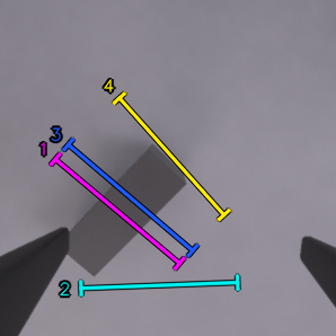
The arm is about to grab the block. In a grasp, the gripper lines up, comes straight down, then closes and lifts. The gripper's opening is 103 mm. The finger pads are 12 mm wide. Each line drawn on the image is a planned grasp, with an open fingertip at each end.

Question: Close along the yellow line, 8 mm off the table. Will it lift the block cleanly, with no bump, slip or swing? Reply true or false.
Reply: true
